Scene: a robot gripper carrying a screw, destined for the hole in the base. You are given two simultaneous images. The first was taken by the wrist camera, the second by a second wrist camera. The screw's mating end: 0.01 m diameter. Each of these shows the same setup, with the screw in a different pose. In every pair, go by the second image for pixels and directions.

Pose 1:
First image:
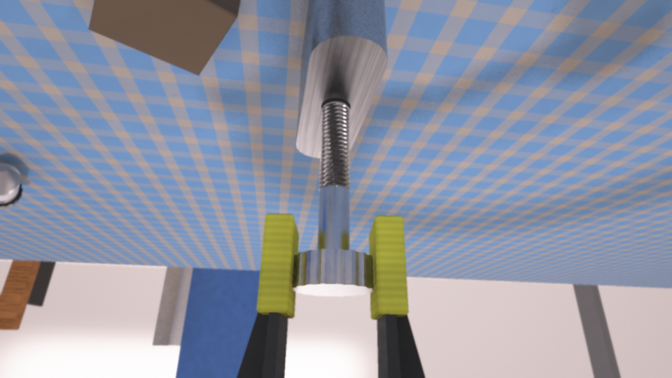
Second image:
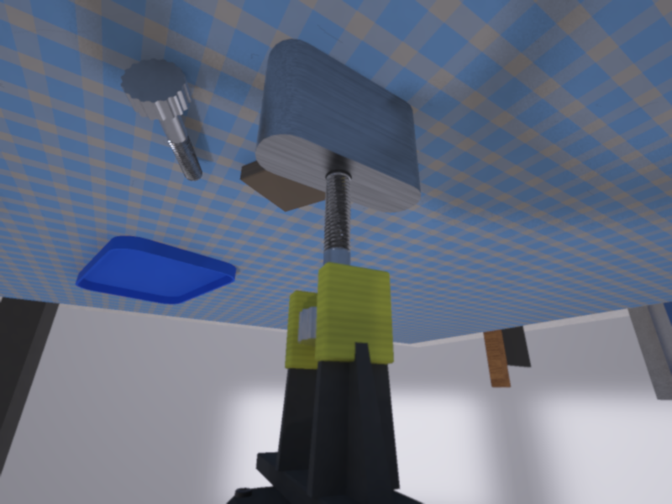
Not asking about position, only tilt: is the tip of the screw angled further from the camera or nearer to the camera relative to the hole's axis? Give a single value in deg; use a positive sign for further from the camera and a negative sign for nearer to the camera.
0
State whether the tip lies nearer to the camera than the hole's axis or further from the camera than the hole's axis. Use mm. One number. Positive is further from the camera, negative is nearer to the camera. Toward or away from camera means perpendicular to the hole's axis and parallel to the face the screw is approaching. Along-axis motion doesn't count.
0.0
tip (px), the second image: (338, 179)

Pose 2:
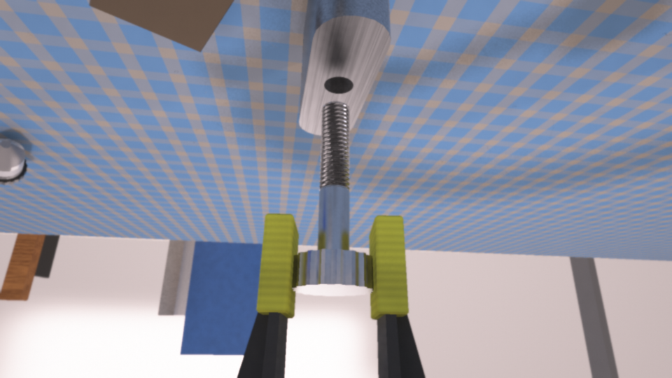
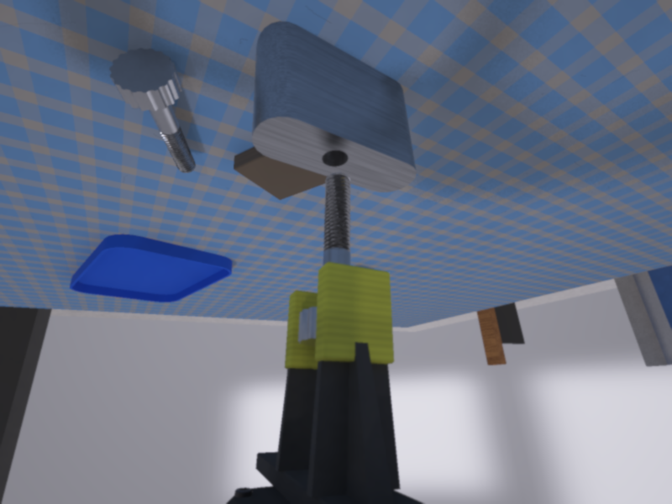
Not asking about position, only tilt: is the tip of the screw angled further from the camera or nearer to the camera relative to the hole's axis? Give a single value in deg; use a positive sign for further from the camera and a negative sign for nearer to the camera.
2
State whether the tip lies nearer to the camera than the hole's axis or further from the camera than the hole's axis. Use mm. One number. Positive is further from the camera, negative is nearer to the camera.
1.3
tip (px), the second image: (338, 179)

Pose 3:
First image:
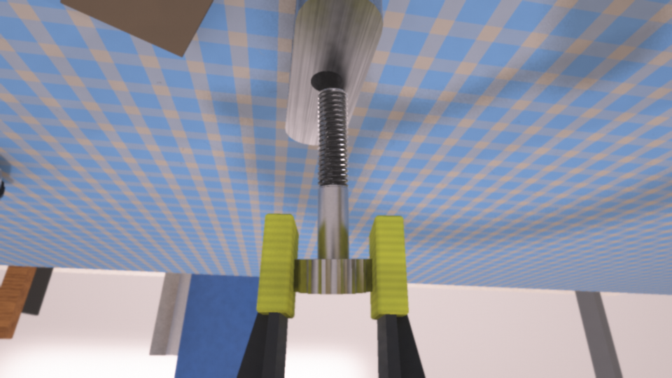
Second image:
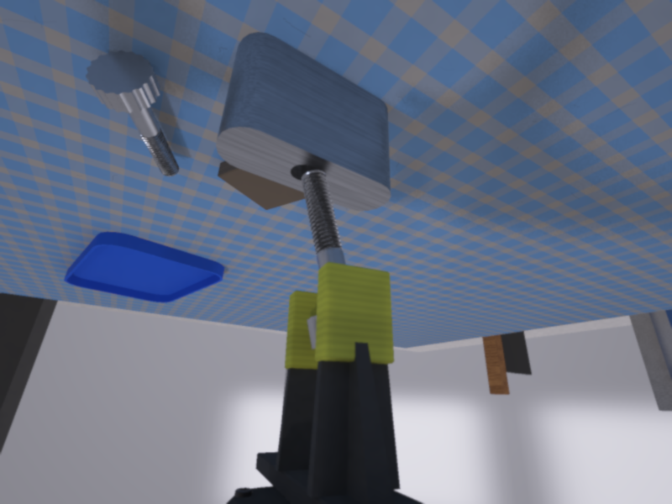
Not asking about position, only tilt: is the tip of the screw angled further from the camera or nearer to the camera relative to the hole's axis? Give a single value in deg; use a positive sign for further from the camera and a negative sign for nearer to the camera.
-3
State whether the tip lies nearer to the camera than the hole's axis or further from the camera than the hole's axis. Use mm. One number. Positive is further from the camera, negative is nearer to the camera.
-0.9
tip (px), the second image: (313, 176)

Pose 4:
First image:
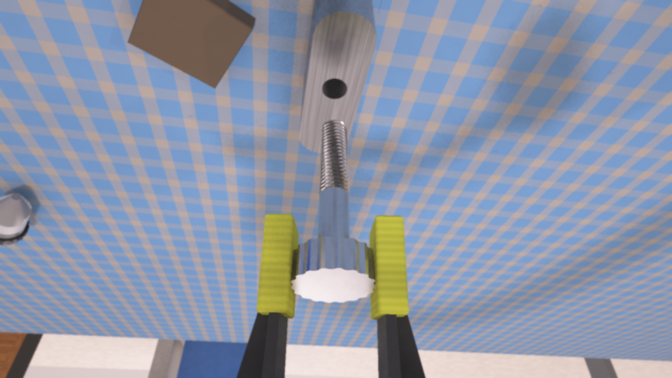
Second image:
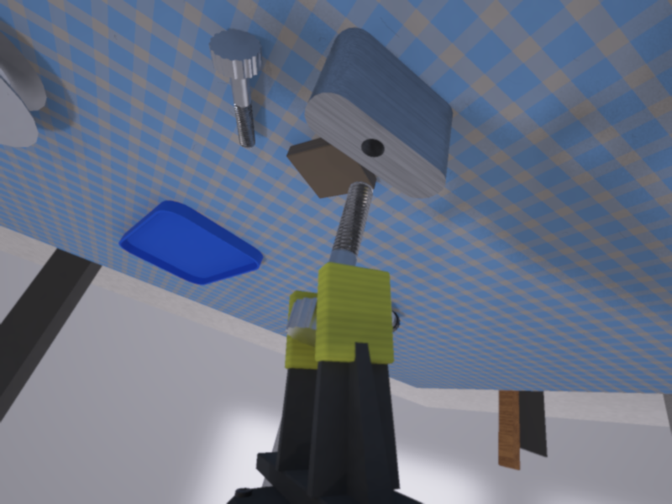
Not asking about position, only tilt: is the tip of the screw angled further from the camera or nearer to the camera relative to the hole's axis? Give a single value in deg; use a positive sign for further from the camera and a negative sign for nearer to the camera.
0
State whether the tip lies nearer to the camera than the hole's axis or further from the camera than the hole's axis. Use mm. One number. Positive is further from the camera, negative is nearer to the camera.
-0.1
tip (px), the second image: (361, 189)

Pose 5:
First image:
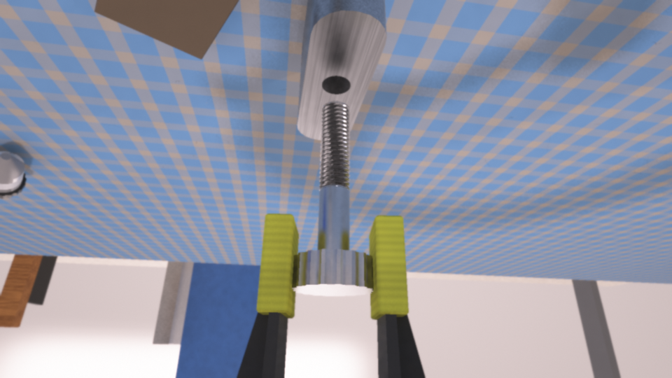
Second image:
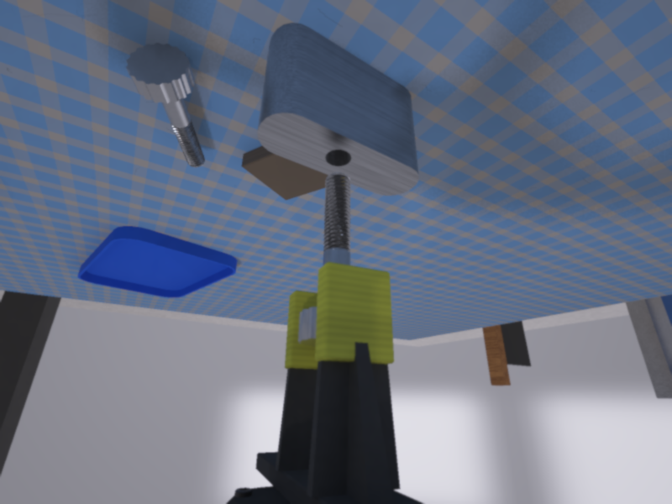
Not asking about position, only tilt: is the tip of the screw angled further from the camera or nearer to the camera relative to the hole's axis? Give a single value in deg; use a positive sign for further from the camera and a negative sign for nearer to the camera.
0
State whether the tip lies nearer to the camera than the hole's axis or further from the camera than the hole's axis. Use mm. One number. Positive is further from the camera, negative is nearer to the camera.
0.0
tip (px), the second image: (338, 179)

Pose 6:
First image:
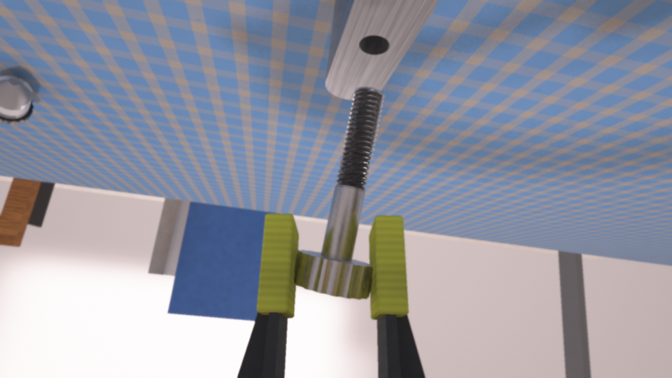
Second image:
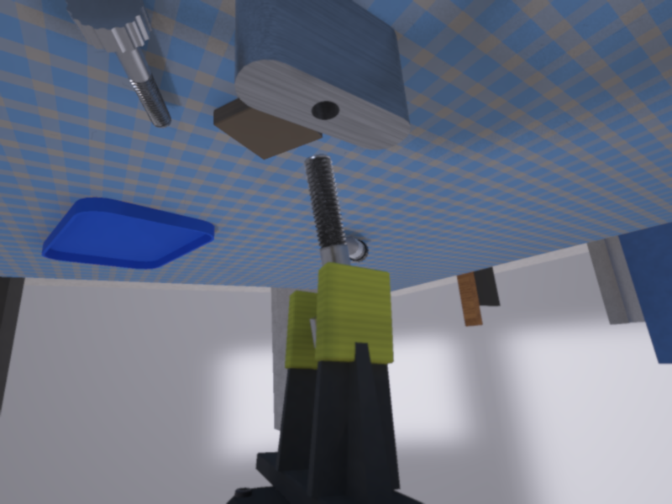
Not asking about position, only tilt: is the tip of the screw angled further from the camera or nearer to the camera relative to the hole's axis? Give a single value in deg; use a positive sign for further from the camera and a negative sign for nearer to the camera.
-9
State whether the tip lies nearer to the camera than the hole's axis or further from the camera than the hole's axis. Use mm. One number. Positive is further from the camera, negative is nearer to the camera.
-1.4
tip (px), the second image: (317, 159)
